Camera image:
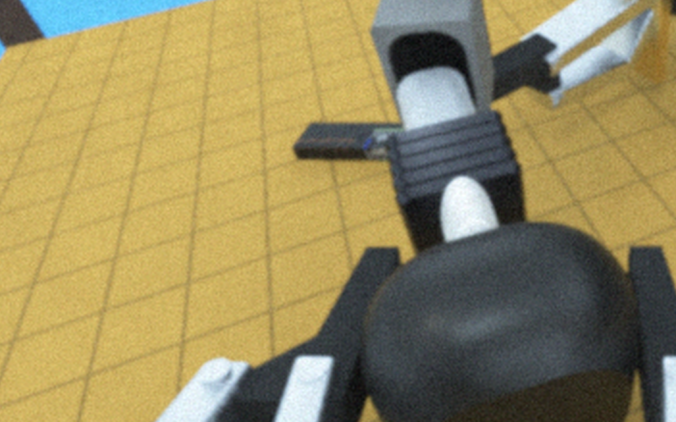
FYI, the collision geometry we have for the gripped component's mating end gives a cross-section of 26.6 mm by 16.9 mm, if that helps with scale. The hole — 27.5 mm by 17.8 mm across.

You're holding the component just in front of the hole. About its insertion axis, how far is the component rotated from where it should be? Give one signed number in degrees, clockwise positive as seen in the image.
+2°
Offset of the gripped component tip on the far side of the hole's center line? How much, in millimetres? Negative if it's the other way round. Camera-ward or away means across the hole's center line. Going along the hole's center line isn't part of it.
5
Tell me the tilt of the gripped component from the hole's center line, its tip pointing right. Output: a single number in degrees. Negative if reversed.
-17
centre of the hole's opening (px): [434, 80]
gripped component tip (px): [435, 107]
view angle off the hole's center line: 39°
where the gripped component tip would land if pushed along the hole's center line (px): [437, 94]
